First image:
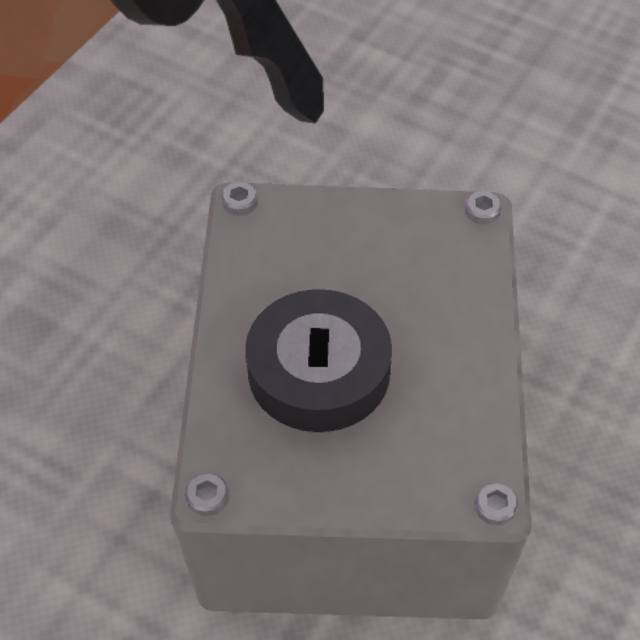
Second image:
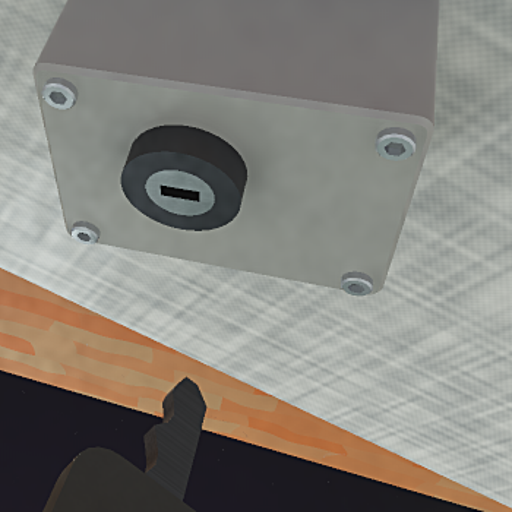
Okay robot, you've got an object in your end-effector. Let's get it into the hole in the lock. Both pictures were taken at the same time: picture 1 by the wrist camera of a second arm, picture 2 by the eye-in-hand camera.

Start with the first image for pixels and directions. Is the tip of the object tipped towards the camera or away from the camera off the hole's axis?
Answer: towards
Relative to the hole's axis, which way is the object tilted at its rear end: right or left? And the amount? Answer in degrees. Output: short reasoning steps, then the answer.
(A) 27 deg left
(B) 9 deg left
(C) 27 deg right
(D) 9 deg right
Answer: Tip at (312, 116)
10 mm back along its center line: (272, 55)
If it were straight, that would be at (310, 49)
The difference has a component of 37.9 px left
At about 8.42 px/mm, that's 37.9 / 8.42 = 4.5 mm
Its rear end leans asin(4.5 / 10) = 27° that way, so its tip points right
Final answer: A
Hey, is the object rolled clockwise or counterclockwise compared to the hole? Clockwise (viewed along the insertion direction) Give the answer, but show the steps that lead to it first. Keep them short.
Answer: Across its tip, its midline runs from (307, 122) to (316, 109)
Matched to the hole, that would run from (311, 122) to (312, 110)
So it's rolled about 31° clockwise
Final answer: clockwise
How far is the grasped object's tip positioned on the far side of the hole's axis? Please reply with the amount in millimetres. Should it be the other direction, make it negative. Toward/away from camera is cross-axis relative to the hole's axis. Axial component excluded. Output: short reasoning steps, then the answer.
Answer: The first image: tip at (312, 116), hole at (318, 347)
The second image: tip at (186, 385), hole at (179, 193)
Let g be the gap along the axis, d the offset away from the first image's camera, and s the offset to the right in the first image
s ≈ -0.2 mm
In the first image it looks 29.2 mm out along the axis: 0.58 g + 0.82 d = 29.2
In the second image it looks 28.0 mm out along the axis: 0.8 g - 0.15 d + 0.58 s = 28.0
Solving: g = 36.9 mm, d = 9.5 mm
Final answer: +9.5
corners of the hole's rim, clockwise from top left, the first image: (310, 327), (329, 328), (327, 367), (307, 366)
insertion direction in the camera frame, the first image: [-0.03, 0.47, 0.88]
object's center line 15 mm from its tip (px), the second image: (166, 453)
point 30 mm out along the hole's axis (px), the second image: (138, 335)
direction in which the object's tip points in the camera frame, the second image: [0.24, -0.37, 0.90]
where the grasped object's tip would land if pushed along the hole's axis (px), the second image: (231, 199)
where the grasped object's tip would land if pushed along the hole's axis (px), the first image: (316, 297)
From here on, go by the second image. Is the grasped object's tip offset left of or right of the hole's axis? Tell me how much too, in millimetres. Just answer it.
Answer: 9.4 mm right
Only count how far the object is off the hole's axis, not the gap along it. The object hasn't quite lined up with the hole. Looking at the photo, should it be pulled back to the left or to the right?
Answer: It should be pulled back to the left.
